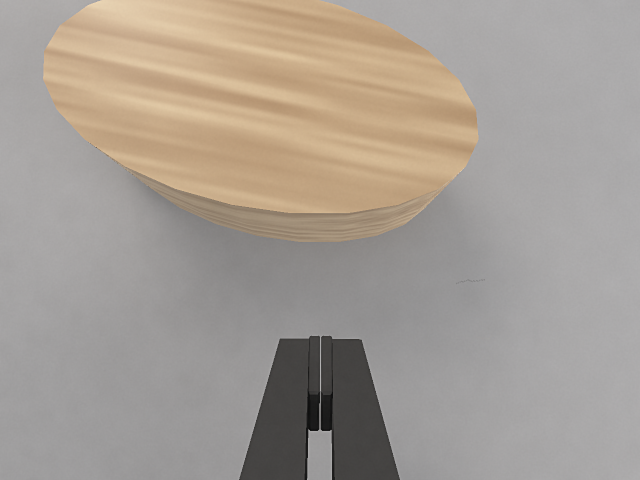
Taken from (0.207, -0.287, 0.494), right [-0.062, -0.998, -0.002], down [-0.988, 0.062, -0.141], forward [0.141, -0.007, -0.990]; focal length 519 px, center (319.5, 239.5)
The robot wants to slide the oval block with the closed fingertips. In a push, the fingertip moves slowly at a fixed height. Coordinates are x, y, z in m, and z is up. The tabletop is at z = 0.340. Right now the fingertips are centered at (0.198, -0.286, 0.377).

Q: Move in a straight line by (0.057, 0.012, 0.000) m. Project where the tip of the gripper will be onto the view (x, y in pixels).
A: (253, 113)

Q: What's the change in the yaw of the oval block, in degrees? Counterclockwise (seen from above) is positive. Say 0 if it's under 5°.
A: 0
